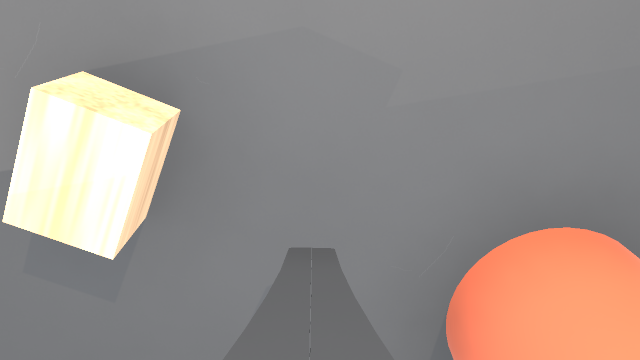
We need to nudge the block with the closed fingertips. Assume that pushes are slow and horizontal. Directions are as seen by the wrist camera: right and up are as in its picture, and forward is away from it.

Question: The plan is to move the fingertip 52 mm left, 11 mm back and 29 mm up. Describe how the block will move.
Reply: It slides, and turns counterclockwise by about 20° (seen from above).

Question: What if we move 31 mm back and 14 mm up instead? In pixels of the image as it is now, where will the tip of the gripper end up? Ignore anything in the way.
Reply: (309, 214)

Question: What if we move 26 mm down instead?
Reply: (311, 336)

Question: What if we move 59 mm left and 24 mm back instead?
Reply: (85, 268)
